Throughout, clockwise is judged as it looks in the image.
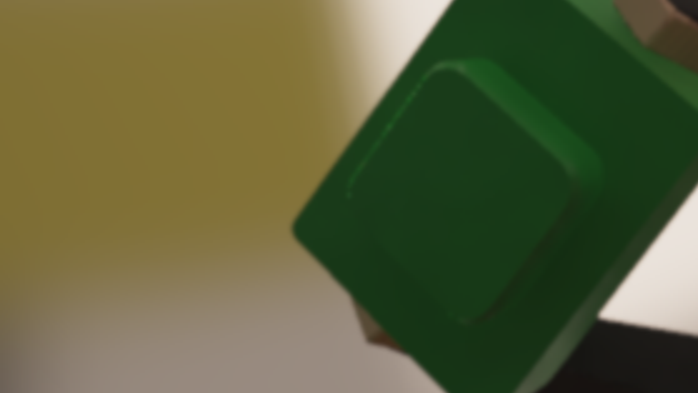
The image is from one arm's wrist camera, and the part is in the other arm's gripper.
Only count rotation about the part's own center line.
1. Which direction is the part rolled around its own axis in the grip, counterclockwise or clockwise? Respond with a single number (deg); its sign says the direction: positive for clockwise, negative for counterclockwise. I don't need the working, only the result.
-6
